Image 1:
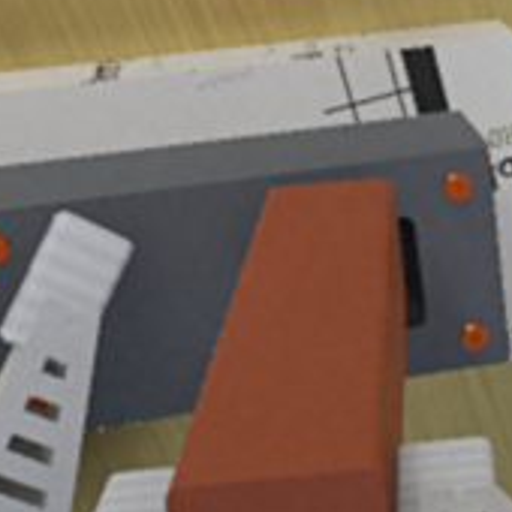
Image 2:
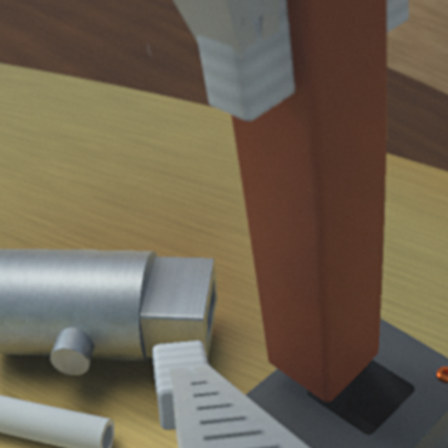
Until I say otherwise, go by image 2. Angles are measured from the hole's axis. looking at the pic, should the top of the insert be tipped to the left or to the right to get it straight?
right

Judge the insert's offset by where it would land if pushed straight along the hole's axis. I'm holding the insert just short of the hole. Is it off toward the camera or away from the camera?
It's off away from the camera.

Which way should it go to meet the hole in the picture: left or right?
Right

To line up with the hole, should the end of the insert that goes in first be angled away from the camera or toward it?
toward

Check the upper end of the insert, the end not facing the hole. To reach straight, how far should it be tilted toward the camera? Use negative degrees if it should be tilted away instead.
-6°
